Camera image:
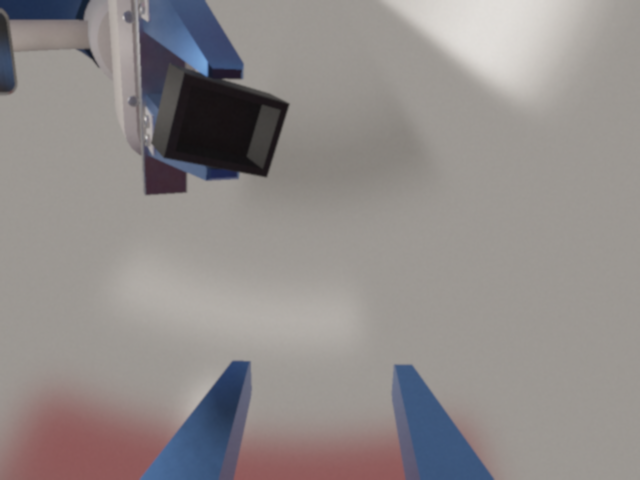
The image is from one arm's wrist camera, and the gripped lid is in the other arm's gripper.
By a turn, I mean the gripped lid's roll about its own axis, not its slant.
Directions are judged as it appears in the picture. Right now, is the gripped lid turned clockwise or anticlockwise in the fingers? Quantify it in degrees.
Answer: 15 deg clockwise
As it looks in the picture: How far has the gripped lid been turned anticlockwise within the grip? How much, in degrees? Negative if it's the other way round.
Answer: -15
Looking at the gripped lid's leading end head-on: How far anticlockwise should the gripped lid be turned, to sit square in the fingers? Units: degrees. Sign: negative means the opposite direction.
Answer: 15
